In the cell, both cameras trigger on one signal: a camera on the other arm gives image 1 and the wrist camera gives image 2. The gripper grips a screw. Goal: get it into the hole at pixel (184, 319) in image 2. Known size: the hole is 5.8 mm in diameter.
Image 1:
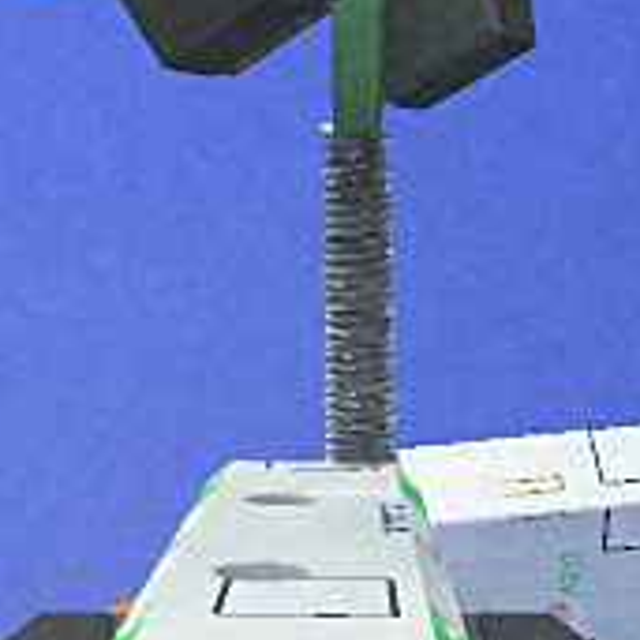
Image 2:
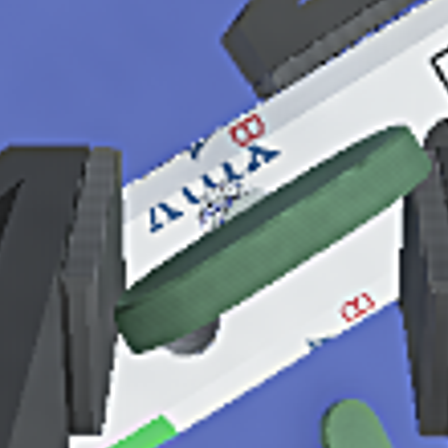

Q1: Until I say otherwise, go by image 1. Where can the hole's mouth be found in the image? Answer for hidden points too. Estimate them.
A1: (282, 499)

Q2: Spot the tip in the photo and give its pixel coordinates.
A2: (361, 461)

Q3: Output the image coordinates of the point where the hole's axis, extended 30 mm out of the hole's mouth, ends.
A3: (285, 81)

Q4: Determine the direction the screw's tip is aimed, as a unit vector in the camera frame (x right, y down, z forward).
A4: [0.03, 0.94, 0.33]

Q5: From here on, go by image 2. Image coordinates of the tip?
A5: (228, 212)

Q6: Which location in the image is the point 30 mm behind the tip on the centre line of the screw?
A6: (270, 236)

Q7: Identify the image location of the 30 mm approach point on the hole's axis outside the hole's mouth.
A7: (159, 391)

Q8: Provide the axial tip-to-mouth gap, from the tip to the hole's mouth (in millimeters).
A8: 4.0 mm

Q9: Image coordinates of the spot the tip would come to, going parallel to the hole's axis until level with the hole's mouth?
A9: (229, 208)

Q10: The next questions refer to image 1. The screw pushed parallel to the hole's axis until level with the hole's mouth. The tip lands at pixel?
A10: (360, 518)

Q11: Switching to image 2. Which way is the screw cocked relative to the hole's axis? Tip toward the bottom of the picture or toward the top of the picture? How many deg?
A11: Down, 2°

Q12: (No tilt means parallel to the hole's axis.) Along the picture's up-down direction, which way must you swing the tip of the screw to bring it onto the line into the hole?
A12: Upward

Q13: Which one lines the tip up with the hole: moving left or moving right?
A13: Left

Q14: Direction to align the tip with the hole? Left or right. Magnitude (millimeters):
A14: Left, 3.6 mm

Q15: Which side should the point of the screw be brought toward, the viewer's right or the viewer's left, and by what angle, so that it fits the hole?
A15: The viewer's right, 6°

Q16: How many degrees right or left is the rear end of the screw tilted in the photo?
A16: 6° right.

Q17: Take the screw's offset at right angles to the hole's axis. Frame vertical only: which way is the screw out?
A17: Toward the top

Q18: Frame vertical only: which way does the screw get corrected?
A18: Toward the bottom

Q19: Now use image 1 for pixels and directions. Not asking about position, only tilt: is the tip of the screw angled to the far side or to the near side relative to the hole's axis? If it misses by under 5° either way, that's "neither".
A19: Far side

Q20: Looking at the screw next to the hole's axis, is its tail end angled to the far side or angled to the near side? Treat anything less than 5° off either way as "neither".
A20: Near side
